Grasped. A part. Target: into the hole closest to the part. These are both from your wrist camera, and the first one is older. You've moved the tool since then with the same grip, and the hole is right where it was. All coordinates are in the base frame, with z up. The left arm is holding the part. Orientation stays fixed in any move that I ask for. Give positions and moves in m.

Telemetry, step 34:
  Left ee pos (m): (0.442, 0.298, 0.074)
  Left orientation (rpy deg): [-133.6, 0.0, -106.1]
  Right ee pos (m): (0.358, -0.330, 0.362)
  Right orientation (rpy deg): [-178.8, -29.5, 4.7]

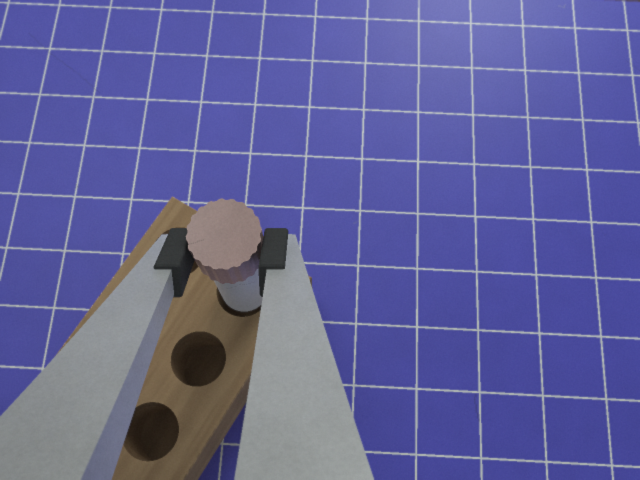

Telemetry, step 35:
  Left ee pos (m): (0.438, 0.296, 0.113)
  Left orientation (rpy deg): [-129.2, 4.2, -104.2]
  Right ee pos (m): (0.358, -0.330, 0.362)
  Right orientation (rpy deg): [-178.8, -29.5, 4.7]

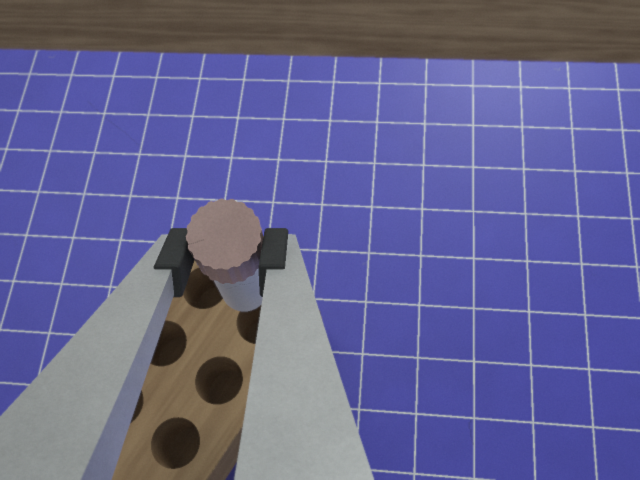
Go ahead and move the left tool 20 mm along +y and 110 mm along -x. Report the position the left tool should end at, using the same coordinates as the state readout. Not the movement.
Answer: (0.328, 0.316, 0.113)
